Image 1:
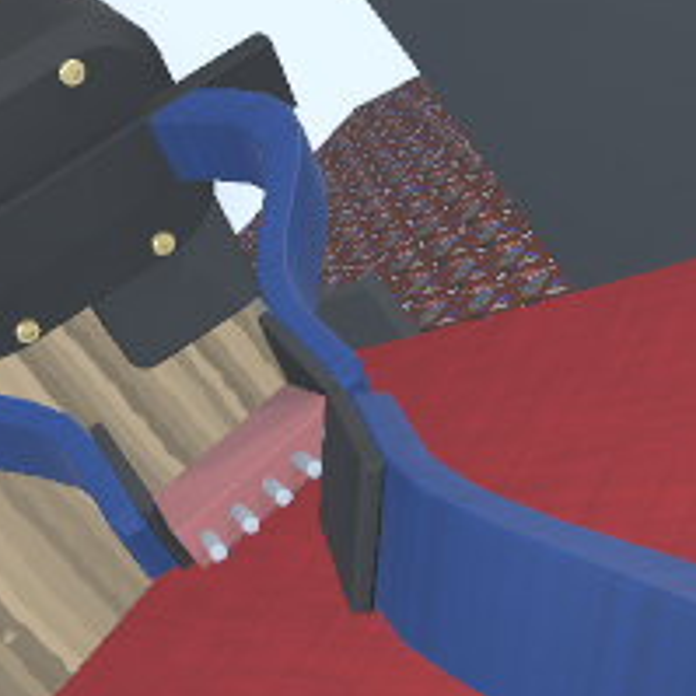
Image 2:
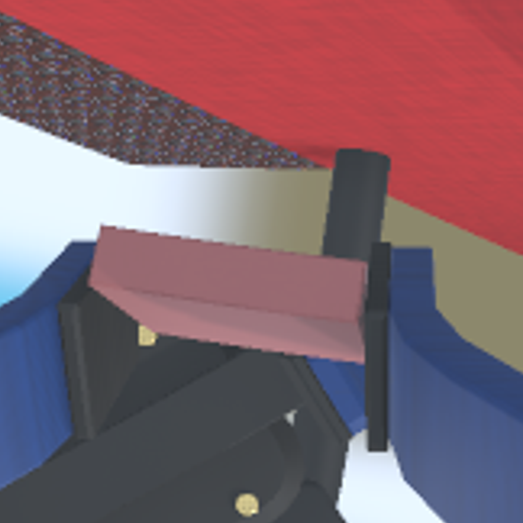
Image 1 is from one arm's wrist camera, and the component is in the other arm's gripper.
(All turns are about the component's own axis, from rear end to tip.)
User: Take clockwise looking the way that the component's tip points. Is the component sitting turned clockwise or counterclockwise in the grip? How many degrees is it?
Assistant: Clockwise, 7°
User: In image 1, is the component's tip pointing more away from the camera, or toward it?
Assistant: Toward
